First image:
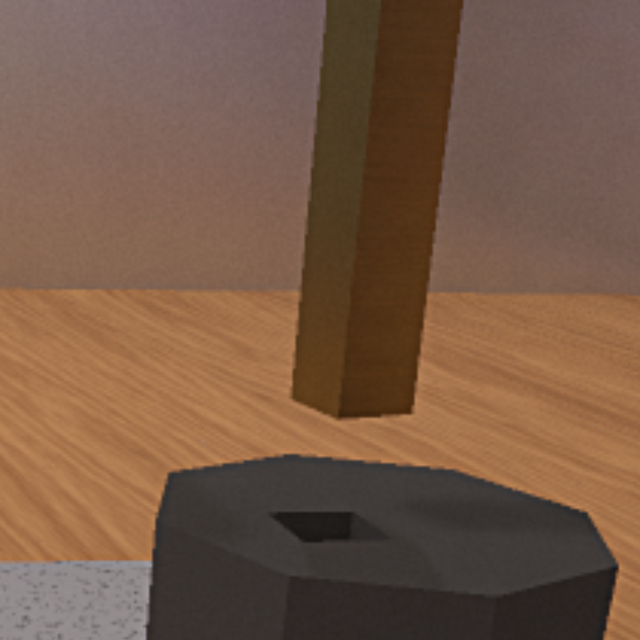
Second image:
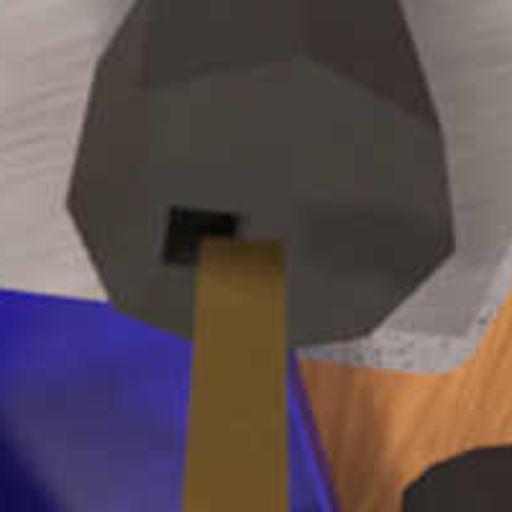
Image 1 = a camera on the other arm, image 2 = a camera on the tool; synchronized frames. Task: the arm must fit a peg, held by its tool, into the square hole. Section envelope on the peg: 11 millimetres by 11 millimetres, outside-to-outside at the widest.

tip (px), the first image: [350, 406]
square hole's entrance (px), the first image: [329, 526]
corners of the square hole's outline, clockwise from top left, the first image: [266, 512], [352, 511], [393, 539], [303, 542]
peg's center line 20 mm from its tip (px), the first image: [368, 241]
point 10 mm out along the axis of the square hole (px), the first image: [339, 447]
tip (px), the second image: [241, 269]
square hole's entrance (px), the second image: [204, 240]
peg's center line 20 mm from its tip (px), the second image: [239, 382]
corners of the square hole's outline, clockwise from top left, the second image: [169, 205], [249, 215], [236, 272], [161, 264]
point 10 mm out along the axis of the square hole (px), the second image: [202, 286]
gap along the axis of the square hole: 13.2 mm
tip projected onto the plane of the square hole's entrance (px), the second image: [241, 207]
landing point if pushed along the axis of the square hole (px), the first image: [337, 508]
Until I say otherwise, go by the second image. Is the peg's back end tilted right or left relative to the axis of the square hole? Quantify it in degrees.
1 degree left
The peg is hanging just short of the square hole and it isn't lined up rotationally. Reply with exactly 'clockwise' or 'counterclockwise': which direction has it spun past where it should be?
counterclockwise
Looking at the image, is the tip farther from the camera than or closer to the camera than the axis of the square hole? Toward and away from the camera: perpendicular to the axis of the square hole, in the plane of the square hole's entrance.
closer
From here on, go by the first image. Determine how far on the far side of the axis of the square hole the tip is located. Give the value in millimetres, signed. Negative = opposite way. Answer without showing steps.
8.6
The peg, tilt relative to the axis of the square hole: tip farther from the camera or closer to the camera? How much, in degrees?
1 degree farther
